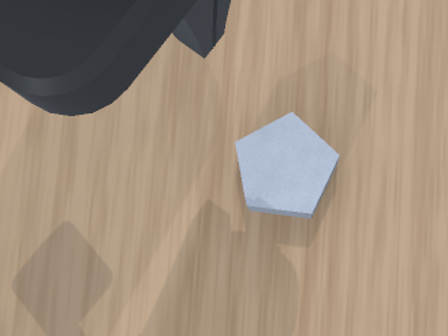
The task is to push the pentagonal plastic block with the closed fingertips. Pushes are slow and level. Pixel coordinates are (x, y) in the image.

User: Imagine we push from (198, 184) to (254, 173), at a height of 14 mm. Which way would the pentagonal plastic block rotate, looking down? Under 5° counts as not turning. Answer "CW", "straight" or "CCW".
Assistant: straight
